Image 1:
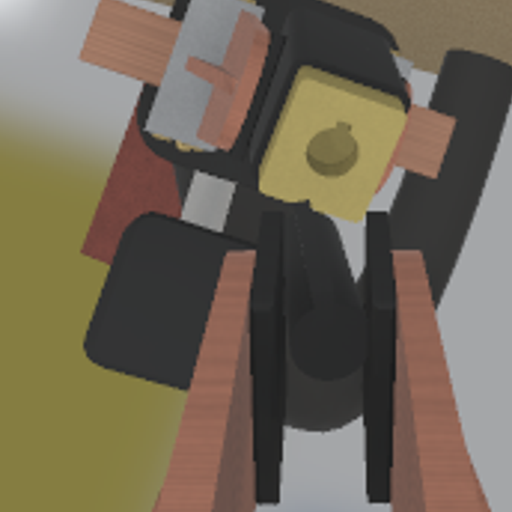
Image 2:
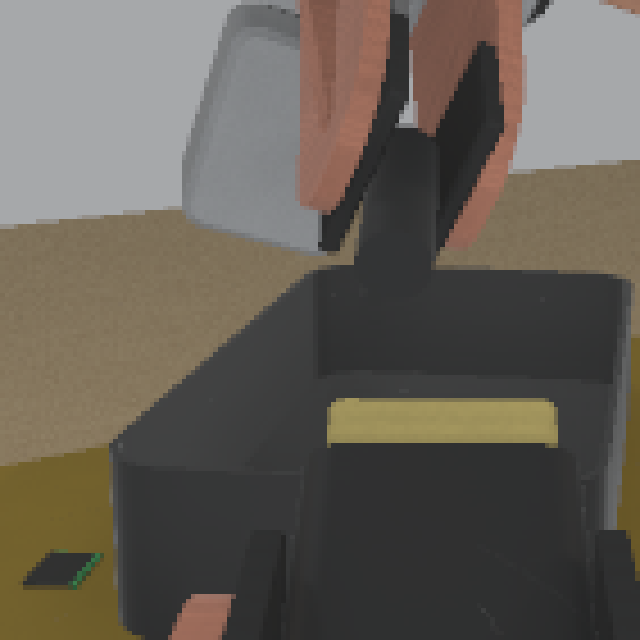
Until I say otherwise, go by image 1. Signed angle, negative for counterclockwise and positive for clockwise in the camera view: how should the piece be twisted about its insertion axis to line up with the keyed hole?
30°

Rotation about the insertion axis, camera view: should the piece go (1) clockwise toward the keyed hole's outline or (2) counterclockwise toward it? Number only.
1

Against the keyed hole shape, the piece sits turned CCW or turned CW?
CCW

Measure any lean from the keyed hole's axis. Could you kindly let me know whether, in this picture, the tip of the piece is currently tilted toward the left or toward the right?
The tip is tilted toward the left.

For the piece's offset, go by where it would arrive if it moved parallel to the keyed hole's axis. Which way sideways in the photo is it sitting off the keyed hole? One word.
left

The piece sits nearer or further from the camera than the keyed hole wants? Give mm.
Nearer, 2.3 mm.

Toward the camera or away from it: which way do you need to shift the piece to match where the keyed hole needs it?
Away

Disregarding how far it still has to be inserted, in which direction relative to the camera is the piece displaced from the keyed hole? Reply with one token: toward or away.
toward

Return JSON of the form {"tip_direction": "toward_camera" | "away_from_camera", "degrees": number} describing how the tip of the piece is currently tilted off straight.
{"tip_direction": "away_from_camera", "degrees": 7}

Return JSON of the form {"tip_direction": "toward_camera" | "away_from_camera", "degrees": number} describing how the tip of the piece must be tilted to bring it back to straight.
{"tip_direction": "toward_camera", "degrees": 7}

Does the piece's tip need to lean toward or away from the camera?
It needs to lean toward the camera.
